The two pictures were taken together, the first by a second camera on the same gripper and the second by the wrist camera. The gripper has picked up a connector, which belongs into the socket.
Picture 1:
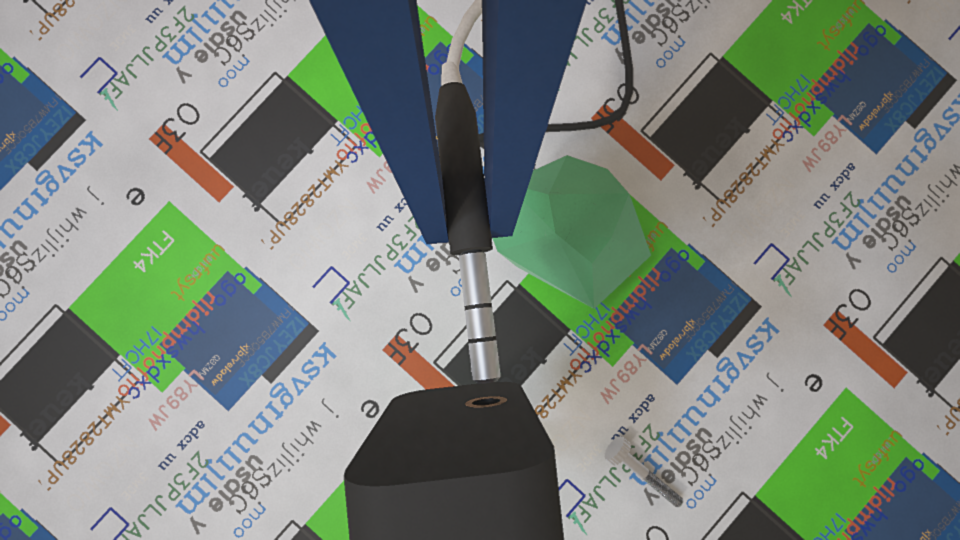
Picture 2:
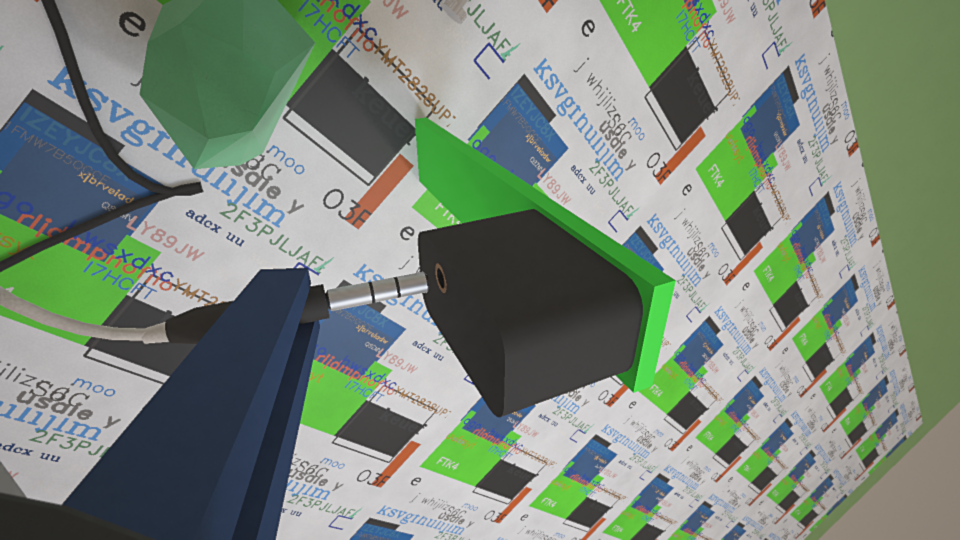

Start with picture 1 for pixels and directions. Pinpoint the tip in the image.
(487, 382)
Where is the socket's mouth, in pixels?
(486, 401)
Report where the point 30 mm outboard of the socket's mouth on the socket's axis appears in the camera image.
(472, 269)
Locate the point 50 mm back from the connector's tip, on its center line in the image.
(461, 169)
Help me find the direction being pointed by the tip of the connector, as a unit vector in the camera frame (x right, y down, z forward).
[0.12, 0.98, -0.14]
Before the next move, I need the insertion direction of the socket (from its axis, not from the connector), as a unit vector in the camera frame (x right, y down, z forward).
[0.10, 0.99, -0.04]
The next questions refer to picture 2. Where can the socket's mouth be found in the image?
(440, 278)
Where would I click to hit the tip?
(427, 281)
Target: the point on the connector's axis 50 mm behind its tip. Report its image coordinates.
(252, 315)
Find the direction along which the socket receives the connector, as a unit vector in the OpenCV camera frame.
[0.91, -0.22, 0.36]
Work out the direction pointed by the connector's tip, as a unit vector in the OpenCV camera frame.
[0.95, -0.18, 0.27]
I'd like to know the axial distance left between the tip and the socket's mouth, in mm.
4.5 mm
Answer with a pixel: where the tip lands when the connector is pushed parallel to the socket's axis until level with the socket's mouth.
(441, 277)
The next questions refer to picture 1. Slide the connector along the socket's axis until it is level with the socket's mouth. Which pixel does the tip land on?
(489, 402)
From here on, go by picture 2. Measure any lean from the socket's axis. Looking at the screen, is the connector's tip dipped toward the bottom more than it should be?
Yes
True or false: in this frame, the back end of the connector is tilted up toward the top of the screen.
True
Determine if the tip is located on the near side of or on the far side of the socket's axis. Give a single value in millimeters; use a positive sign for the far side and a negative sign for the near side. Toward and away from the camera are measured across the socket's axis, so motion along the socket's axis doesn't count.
-1.2
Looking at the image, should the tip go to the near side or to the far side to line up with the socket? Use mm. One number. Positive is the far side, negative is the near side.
1.2
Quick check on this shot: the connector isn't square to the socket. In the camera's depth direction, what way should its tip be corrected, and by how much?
Away from the camera, 5°
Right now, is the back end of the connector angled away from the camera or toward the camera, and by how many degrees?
Away from the camera, 5 degrees
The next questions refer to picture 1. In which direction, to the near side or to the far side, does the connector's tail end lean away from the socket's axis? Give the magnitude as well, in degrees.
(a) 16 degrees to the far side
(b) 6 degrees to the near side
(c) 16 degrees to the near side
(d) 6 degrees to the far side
d
